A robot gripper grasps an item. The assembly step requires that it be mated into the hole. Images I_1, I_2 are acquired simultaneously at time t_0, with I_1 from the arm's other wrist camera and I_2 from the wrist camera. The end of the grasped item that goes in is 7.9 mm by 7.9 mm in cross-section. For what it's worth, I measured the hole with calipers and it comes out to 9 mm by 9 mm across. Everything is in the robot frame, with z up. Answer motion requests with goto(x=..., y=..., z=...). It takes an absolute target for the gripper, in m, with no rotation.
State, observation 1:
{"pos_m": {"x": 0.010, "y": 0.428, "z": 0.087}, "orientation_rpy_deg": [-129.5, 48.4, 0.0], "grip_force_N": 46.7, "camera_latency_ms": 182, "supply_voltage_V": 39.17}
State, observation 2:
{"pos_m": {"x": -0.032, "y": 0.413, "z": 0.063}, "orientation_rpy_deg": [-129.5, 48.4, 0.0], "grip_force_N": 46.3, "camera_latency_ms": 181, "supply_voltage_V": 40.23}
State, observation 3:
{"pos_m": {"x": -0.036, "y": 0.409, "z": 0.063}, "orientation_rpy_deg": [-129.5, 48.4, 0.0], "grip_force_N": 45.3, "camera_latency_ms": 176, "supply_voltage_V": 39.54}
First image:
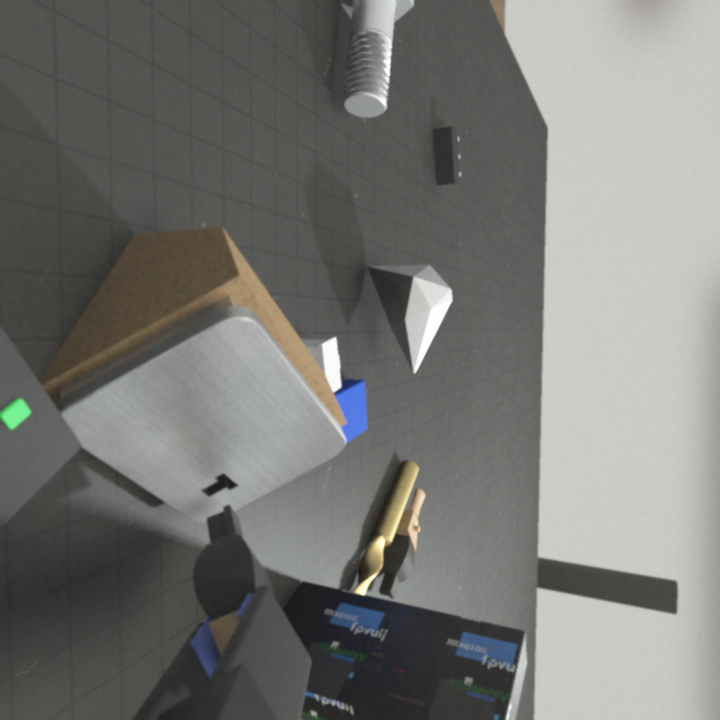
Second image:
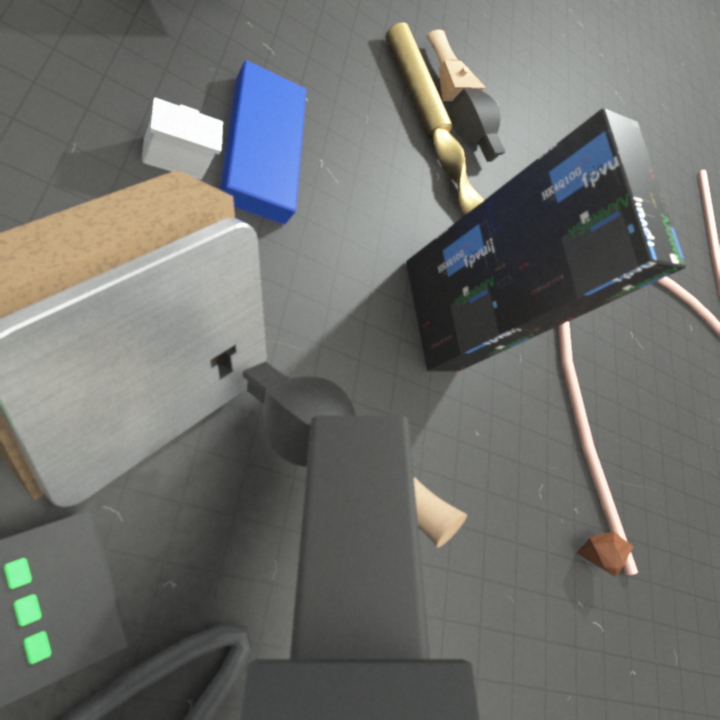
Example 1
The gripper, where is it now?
{"x": -0.036, "y": 0.409, "z": 0.063}

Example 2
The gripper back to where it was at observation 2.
goto(x=-0.032, y=0.413, z=0.063)

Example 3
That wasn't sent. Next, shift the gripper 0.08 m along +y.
goto(x=-0.036, y=0.489, z=0.063)
